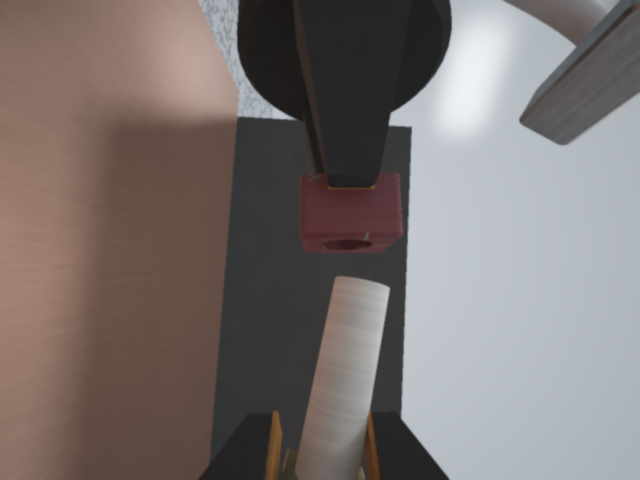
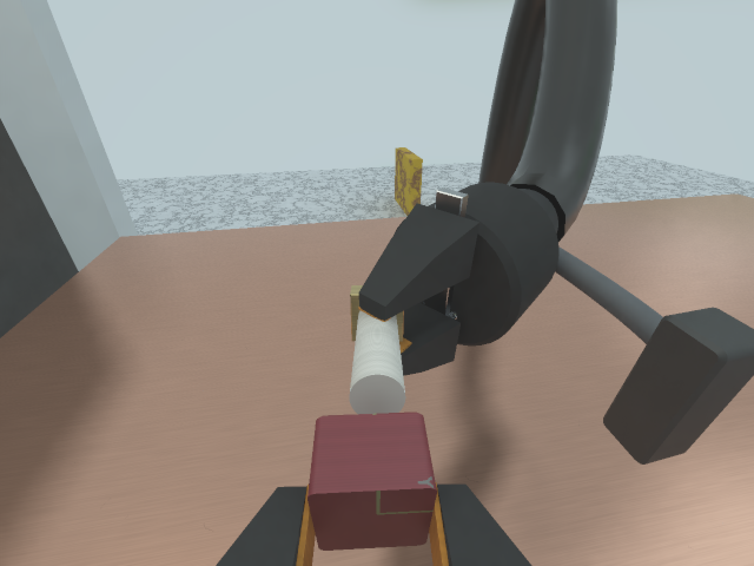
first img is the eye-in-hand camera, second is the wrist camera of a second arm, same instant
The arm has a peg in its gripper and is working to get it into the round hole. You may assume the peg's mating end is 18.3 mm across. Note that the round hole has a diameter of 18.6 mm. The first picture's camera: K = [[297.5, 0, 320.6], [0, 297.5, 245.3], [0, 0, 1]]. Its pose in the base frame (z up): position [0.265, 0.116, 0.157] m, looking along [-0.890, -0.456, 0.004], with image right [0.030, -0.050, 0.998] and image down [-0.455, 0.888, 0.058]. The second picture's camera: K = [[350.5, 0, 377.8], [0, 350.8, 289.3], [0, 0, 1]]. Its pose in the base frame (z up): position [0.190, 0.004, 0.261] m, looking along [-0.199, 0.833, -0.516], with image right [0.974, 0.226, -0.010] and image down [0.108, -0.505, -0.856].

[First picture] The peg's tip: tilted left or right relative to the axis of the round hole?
Right
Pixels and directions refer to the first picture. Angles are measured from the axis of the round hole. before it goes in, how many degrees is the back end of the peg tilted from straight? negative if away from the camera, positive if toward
+4°
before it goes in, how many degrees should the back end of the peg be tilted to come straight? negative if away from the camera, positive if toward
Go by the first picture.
-4°
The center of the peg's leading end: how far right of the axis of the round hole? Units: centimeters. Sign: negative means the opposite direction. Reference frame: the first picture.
0.50
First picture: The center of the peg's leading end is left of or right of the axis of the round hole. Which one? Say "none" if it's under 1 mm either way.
Right
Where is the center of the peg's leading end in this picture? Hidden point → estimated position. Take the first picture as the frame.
(362, 283)
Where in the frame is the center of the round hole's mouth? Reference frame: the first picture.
(345, 245)
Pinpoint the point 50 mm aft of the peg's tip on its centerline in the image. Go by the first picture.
(331, 447)
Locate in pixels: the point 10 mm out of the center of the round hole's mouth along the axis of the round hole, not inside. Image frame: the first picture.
(346, 273)
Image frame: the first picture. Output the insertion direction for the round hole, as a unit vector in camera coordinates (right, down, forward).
[-0.01, -0.98, 0.19]
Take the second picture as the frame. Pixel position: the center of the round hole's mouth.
(375, 445)
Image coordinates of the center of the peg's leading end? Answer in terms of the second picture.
(377, 398)
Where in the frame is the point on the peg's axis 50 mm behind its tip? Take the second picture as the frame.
(377, 326)
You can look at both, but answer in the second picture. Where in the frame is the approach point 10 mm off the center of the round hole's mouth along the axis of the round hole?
(374, 416)
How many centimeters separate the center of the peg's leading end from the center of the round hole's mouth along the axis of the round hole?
1.34 cm
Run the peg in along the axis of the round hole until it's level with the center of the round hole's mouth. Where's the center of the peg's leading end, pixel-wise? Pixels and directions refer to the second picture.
(379, 436)
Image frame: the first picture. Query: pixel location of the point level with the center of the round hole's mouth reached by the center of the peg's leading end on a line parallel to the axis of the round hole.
(360, 244)
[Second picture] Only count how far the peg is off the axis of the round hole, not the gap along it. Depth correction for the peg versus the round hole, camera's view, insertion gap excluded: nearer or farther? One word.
farther
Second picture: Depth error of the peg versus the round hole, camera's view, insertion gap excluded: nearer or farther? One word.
nearer
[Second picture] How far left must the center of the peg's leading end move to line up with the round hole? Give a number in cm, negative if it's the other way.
0.13
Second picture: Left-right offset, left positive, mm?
-1.3 mm
